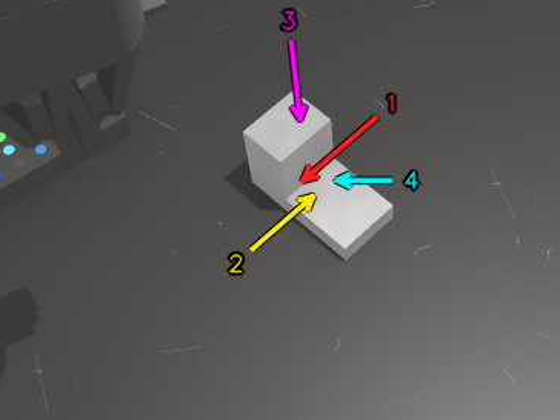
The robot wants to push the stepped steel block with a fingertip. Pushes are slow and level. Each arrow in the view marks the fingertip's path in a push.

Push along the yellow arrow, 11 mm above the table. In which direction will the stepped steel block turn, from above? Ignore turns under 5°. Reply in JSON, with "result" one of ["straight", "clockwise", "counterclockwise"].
{"result": "counterclockwise"}
